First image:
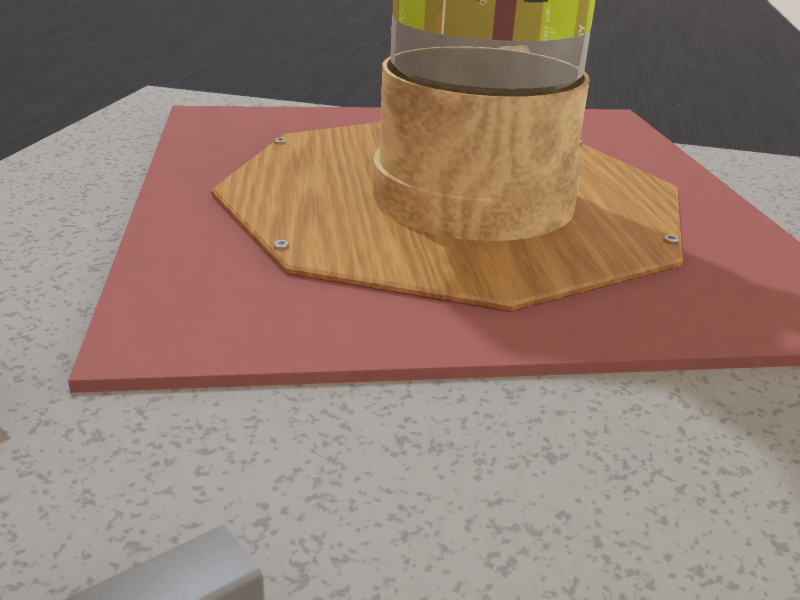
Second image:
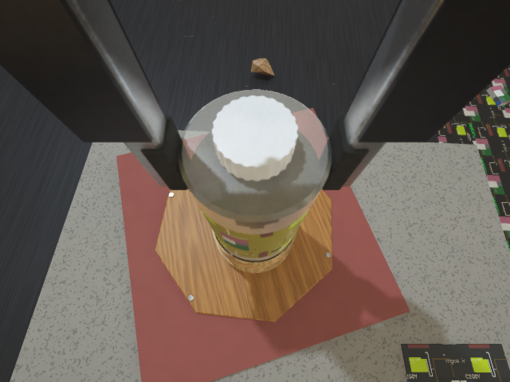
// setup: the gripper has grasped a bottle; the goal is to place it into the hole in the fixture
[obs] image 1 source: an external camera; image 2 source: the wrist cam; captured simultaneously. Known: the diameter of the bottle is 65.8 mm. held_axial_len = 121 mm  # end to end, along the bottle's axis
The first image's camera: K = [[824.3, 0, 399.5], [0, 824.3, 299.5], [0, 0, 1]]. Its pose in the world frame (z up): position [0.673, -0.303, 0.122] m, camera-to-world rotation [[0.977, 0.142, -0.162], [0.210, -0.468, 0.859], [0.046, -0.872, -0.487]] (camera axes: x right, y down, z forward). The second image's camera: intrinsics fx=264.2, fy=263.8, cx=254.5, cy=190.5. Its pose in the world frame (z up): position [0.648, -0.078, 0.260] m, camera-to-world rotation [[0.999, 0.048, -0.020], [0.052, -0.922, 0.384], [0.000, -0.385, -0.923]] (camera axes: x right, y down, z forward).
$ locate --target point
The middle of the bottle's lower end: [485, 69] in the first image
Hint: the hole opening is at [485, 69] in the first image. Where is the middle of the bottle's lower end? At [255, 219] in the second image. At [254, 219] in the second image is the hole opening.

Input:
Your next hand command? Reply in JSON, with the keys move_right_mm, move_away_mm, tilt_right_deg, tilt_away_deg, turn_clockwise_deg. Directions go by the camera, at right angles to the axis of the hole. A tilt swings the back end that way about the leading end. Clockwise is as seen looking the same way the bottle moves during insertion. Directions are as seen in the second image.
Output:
{"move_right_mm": -0.2, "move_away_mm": 0.1, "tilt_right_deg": 0, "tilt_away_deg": 0, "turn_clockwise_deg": 0}
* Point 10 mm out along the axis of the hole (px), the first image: [488, 39]
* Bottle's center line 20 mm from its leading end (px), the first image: [491, 8]
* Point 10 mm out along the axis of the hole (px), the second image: [254, 215]
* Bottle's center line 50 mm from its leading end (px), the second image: [255, 196]
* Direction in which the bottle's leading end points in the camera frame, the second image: [0.00, 0.38, 0.92]
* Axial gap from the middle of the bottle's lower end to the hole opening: 0.1 mm
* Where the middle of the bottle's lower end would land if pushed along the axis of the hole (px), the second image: [255, 219]
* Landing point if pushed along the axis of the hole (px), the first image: [485, 69]
